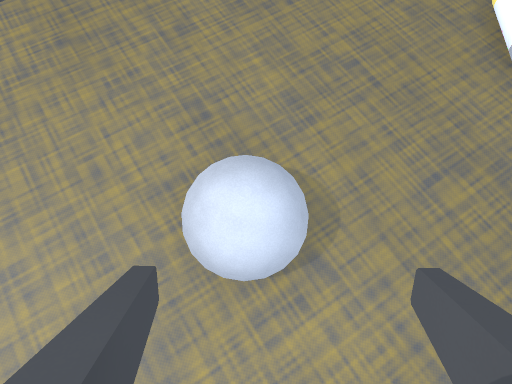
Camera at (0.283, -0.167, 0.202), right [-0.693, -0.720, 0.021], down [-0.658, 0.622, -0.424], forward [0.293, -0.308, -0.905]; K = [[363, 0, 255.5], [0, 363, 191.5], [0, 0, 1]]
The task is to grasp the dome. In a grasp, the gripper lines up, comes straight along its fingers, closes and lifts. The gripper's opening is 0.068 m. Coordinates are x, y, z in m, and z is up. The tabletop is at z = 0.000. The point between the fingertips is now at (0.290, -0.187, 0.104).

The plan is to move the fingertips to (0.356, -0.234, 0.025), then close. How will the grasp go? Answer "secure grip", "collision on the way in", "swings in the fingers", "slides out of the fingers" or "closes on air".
slides out of the fingers

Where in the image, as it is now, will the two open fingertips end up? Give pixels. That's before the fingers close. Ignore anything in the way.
(184, 164) and (306, 166)

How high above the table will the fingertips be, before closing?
0.025 m
